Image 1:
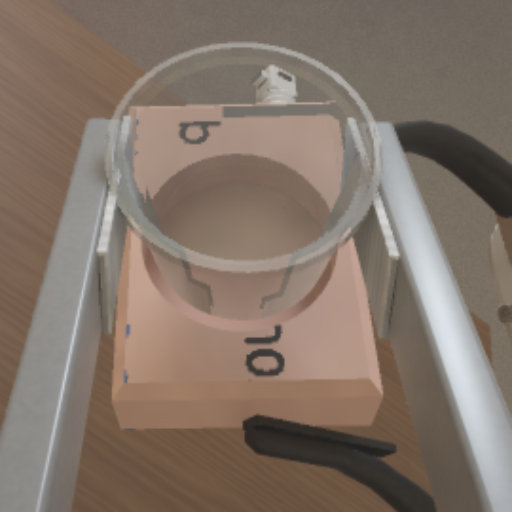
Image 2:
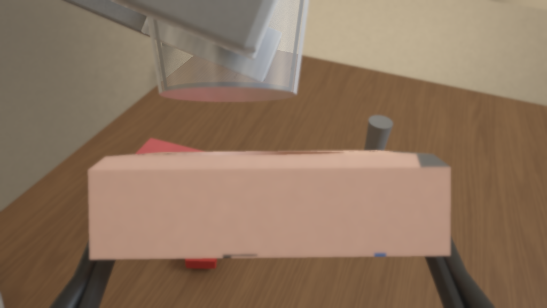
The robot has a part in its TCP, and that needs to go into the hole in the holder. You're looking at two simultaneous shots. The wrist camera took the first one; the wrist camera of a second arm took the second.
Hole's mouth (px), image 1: (238, 235)
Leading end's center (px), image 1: (240, 235)
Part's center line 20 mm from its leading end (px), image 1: (241, 163)
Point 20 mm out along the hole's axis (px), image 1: (239, 171)
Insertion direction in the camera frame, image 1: [0.04, 0.66, 0.75]
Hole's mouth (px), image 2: (261, 153)
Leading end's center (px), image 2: (228, 95)
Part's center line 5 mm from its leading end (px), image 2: (228, 70)
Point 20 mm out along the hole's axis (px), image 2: (260, 54)
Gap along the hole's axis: 11.7 mm
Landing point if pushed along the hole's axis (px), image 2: (229, 153)
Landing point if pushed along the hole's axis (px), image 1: (239, 269)
